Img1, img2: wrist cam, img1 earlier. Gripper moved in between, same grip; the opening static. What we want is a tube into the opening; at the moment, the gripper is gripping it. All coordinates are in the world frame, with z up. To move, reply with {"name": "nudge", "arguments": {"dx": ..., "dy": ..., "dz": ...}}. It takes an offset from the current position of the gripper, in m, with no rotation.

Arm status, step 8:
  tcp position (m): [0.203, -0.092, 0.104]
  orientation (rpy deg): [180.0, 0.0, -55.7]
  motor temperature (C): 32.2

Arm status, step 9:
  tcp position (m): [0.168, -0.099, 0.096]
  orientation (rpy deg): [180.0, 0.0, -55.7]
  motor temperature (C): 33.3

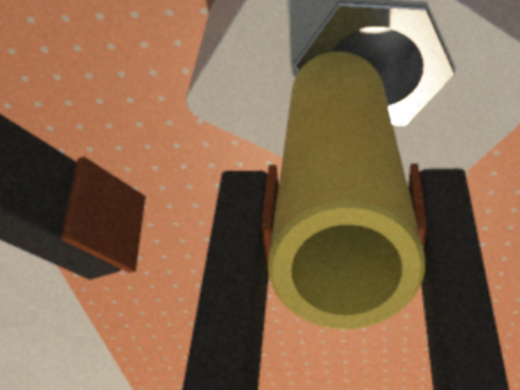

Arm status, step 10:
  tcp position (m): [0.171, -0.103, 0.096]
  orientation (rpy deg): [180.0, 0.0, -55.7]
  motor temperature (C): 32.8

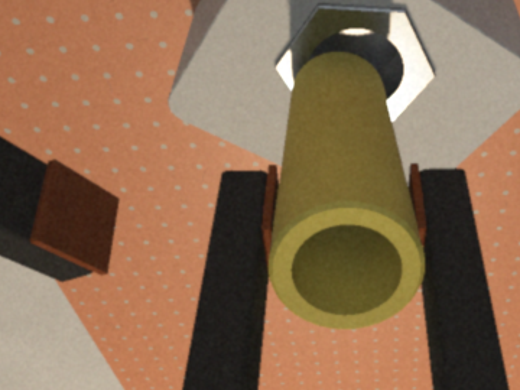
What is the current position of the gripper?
[0.171, -0.103, 0.096]
